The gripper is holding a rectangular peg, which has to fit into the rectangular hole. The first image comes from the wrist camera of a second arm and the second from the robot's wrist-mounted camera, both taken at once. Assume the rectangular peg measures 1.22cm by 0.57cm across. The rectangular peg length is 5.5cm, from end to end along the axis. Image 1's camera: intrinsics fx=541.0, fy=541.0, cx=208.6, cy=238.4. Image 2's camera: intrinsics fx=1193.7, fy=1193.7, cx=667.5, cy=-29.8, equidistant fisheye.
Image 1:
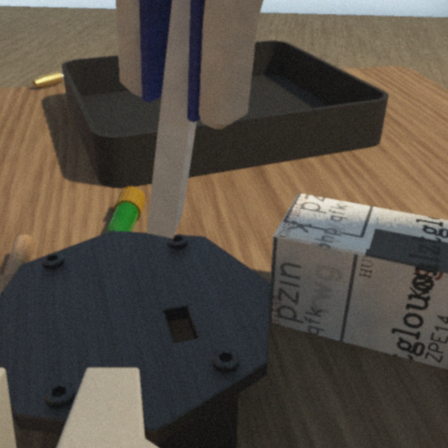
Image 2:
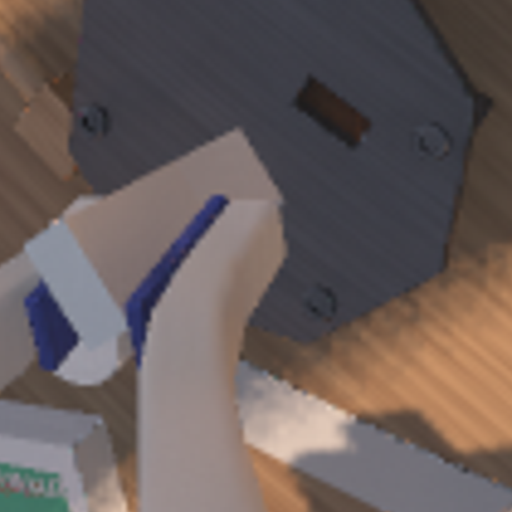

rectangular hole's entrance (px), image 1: x=180, y=322
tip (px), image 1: x=165, y=221
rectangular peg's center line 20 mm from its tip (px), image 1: x=176, y=136
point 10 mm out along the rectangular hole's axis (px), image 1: x=178, y=291
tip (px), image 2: x=246, y=174
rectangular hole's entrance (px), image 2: x=331, y=113
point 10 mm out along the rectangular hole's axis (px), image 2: x=308, y=130
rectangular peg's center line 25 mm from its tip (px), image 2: x=182, y=216
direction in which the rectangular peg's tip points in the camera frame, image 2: [-0.03, -0.04, 1.00]
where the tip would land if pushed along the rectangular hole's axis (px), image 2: x=321, y=120
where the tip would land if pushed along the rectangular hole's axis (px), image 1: x=171, y=322
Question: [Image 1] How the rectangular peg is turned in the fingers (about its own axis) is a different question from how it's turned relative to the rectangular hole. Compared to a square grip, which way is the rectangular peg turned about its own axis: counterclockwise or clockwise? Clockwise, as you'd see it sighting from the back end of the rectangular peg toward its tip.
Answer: counterclockwise
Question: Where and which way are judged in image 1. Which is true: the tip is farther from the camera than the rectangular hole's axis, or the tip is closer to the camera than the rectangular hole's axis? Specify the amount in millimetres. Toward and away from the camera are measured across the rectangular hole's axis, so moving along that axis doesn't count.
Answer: 0.3 mm farther
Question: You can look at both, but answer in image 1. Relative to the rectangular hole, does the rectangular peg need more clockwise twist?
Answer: No.
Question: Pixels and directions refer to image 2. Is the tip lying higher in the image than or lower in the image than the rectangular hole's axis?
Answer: lower
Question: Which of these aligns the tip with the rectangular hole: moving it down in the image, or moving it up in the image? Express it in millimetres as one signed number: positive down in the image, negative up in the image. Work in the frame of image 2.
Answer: -1.2
